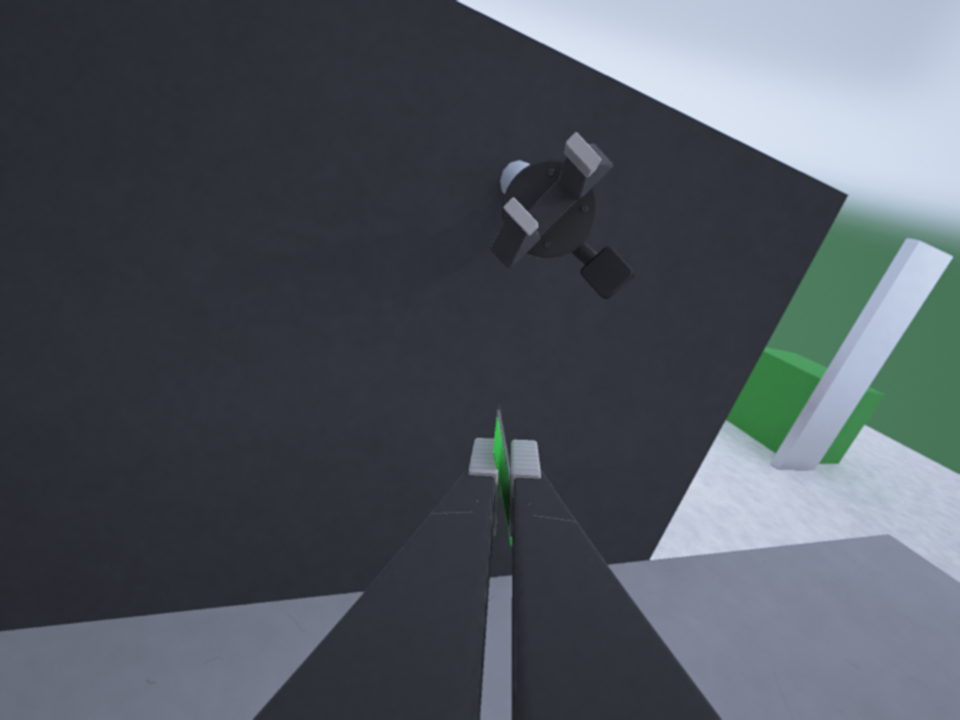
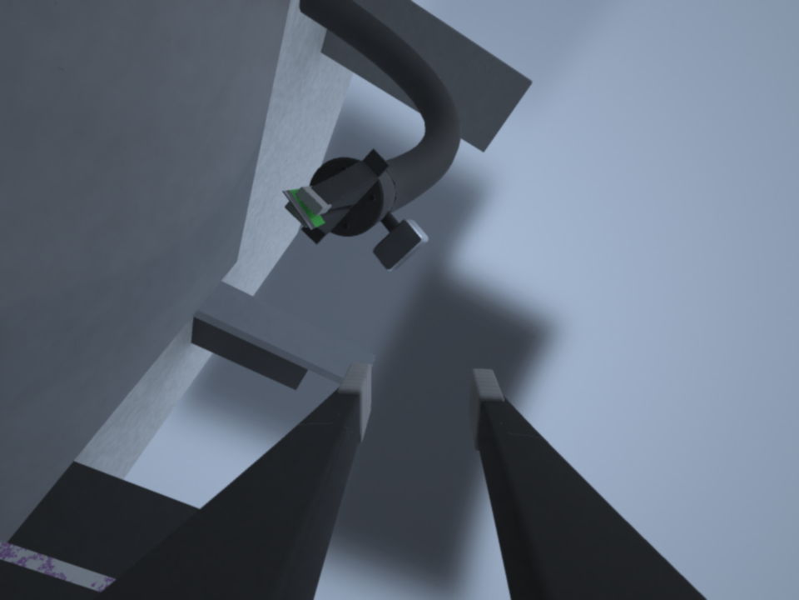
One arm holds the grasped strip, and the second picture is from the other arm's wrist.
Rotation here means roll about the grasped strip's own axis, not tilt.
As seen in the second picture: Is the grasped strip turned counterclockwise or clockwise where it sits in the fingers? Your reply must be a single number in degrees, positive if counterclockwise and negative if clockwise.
-11

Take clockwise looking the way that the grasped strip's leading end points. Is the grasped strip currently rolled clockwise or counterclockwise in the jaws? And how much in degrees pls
counterclockwise, 11 degrees

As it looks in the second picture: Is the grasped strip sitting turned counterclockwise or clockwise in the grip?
clockwise

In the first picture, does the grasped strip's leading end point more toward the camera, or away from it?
away

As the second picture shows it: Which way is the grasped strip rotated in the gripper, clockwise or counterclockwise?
clockwise
